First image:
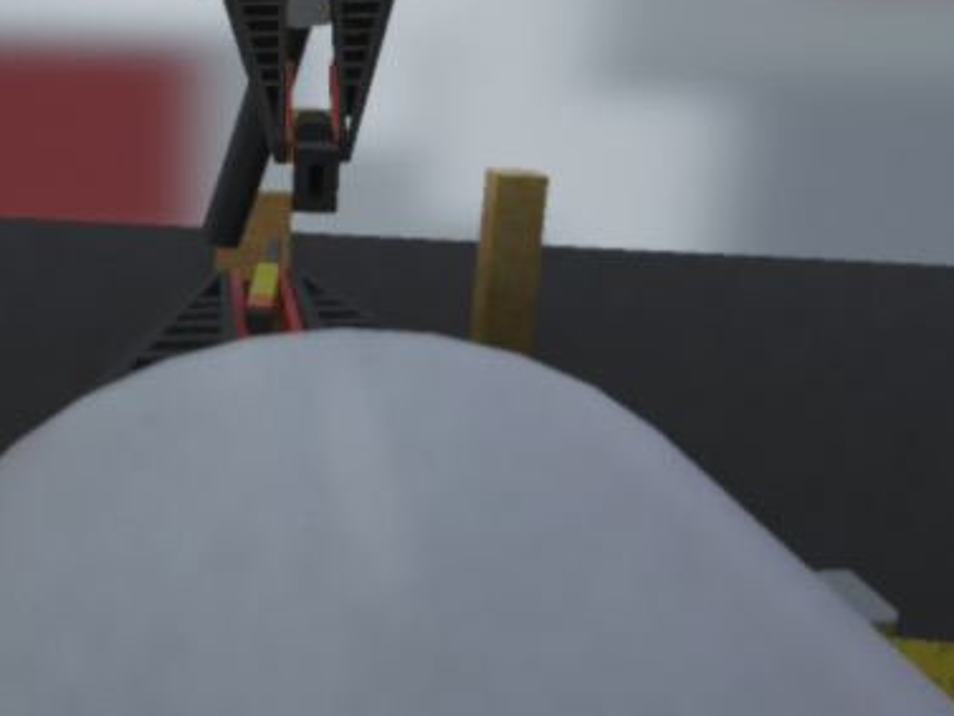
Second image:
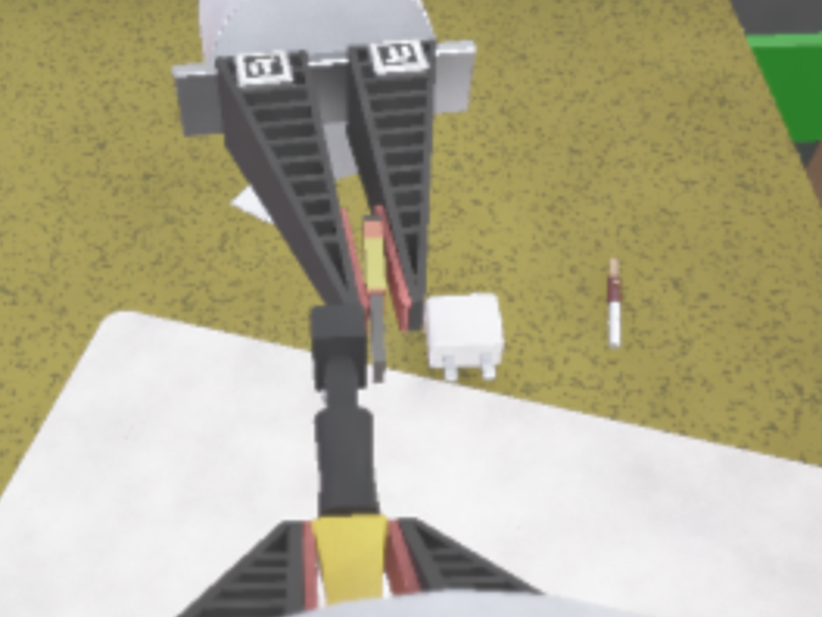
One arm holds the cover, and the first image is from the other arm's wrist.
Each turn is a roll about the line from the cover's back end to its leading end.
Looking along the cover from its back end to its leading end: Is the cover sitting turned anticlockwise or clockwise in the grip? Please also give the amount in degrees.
Anticlockwise, 3.0 degrees
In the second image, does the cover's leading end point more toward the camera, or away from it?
Away
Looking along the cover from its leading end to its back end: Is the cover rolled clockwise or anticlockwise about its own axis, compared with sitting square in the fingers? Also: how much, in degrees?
Clockwise, 3.0 degrees
